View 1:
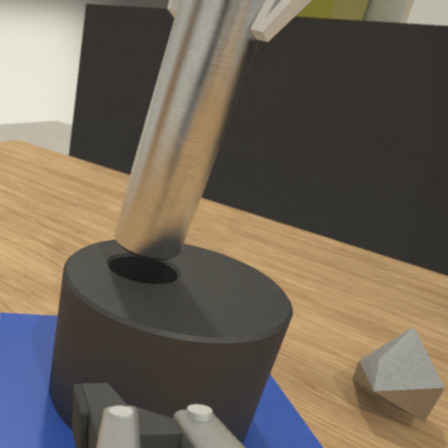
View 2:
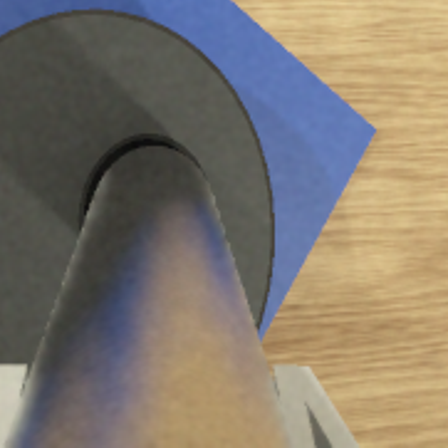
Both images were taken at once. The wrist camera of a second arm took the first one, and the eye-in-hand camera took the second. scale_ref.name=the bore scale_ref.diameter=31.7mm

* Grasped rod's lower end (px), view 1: (146, 245)
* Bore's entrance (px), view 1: (143, 267)
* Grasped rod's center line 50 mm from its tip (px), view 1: (182, 134)
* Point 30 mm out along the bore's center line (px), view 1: (156, 204)
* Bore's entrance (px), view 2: (146, 212)
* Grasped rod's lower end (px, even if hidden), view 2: (153, 219)
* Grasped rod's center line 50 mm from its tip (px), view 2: (151, 295)
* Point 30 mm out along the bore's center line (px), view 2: (161, 247)
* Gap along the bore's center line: 11 mm
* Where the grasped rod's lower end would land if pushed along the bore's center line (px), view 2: (148, 208)
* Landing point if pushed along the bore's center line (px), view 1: (141, 267)
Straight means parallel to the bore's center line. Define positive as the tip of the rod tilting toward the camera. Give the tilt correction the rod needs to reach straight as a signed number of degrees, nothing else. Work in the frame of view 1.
4
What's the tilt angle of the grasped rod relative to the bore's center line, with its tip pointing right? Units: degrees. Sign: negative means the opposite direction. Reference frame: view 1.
-6
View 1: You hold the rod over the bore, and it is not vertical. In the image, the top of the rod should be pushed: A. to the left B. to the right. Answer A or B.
A
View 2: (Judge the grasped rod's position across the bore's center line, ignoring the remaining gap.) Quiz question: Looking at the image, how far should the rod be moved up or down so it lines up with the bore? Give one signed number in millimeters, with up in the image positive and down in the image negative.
-1 mm
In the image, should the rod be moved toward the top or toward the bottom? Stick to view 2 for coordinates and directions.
Bottom
